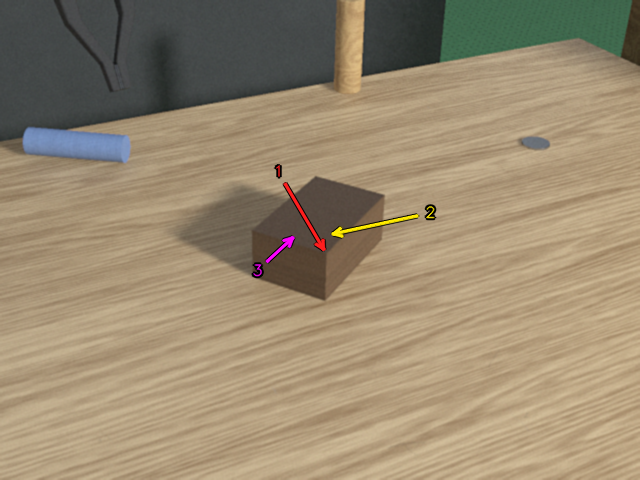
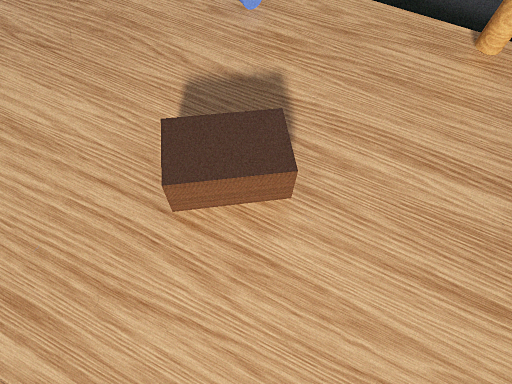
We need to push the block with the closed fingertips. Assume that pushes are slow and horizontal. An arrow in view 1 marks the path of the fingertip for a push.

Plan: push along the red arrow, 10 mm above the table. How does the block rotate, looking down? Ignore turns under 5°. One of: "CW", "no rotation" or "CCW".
CW
